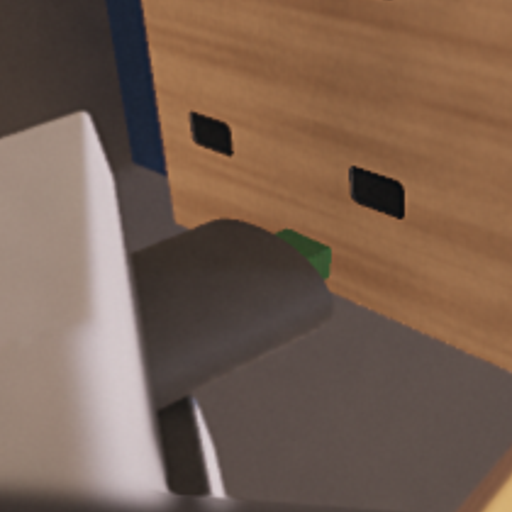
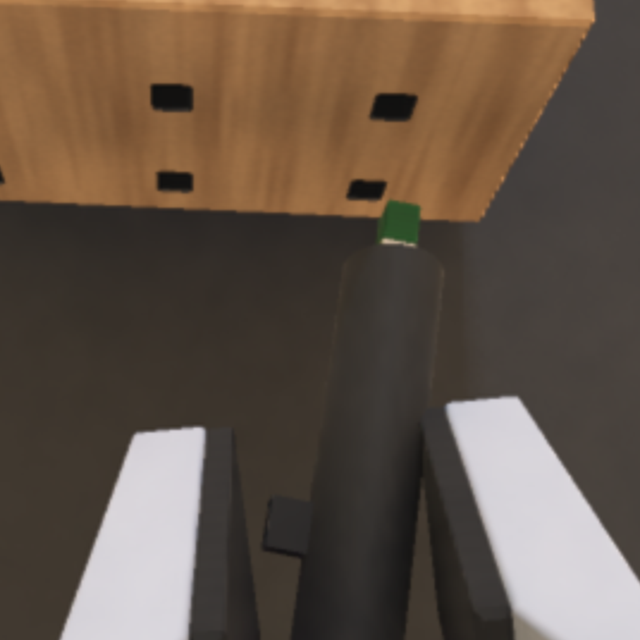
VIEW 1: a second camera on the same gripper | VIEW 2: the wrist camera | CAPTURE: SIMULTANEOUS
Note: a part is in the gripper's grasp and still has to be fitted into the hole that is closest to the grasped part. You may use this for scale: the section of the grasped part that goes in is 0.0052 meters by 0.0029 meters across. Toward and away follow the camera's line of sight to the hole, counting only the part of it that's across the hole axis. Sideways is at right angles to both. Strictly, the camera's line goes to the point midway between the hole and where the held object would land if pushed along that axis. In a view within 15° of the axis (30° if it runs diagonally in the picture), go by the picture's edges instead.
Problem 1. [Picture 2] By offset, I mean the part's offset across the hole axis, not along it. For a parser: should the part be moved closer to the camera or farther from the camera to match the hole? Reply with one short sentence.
It should be moved farther from the camera.

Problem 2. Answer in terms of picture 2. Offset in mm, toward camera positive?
1.7 mm

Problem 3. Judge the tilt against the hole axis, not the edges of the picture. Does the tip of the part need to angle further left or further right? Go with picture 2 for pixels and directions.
Further left

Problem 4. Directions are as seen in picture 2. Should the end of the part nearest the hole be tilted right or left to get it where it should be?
left

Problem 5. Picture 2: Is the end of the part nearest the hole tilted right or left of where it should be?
right

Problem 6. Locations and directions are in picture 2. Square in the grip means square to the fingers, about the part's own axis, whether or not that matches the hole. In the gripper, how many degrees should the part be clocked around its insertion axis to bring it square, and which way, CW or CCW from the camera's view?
8° CCW

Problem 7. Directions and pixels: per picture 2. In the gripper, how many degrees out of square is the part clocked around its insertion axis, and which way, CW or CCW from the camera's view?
8° CW
